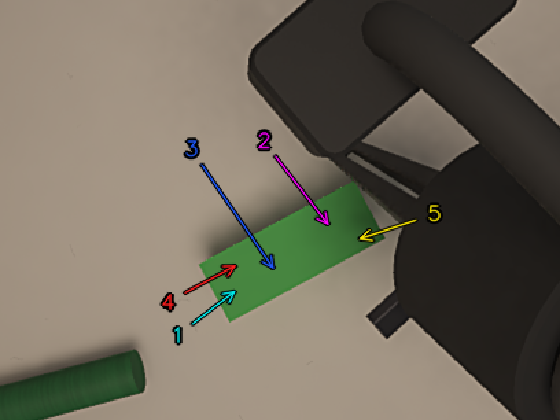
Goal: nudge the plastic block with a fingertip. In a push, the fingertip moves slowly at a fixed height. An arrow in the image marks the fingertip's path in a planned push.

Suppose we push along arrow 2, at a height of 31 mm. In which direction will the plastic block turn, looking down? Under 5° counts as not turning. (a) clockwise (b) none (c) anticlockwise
a
